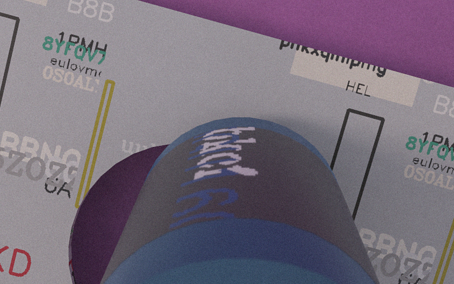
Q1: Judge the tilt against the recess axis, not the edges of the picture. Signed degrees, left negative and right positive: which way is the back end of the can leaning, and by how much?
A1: +2°

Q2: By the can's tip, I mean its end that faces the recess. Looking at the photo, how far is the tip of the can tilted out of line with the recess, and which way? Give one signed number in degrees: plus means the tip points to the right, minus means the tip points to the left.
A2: -2°

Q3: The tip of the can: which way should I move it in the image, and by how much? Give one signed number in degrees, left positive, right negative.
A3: -2°

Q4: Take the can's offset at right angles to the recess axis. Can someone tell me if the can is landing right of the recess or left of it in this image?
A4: It's landing right of it.

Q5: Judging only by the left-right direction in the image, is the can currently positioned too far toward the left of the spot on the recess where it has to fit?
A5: No

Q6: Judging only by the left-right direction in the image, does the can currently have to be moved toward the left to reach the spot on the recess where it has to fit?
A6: Yes

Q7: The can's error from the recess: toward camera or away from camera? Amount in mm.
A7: Toward camera, 12.0 mm.

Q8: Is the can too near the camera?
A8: Yes

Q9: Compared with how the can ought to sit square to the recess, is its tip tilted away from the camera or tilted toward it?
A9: Toward it

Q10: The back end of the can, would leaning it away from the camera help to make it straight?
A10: No
